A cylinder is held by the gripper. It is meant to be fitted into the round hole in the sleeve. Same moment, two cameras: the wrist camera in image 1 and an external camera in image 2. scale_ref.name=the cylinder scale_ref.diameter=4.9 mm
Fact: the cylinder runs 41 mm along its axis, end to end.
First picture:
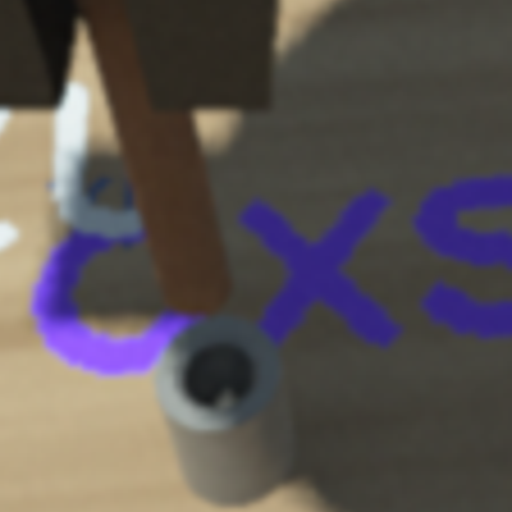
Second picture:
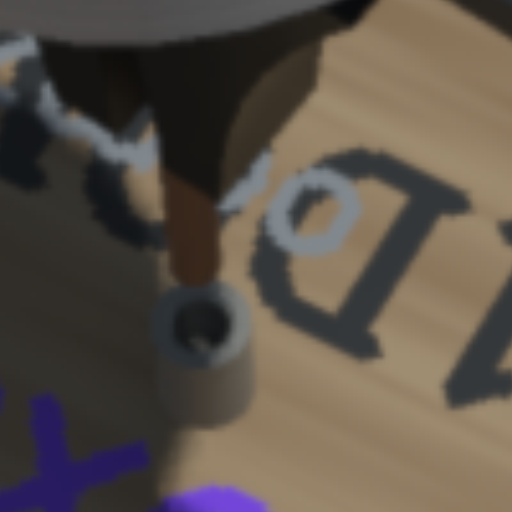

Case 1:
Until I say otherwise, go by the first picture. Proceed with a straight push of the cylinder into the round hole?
Yes. It's lined up and straight, so push it straight in.
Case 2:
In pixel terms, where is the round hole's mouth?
[217, 372]
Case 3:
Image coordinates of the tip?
[196, 286]
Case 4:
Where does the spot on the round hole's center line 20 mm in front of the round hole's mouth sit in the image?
[182, 227]
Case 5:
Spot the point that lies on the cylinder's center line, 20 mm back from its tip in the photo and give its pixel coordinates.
[154, 119]
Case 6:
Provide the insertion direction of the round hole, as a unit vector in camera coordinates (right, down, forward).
[0.00, 0.65, 0.76]
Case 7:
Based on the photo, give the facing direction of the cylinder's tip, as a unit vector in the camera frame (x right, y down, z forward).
[0.01, 0.65, 0.76]
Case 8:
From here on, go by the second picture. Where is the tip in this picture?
[195, 263]
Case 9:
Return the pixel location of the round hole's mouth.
[201, 322]
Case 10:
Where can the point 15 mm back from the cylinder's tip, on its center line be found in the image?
[188, 186]
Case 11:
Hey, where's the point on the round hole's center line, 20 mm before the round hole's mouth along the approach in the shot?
[191, 224]
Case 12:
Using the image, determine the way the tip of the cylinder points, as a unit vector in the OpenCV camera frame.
[0.00, 0.52, 0.86]
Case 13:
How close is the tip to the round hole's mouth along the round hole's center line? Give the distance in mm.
12.4 mm
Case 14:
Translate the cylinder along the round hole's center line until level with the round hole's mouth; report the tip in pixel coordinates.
[201, 322]
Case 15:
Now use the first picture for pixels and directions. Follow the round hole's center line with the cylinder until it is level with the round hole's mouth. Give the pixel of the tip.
[217, 371]
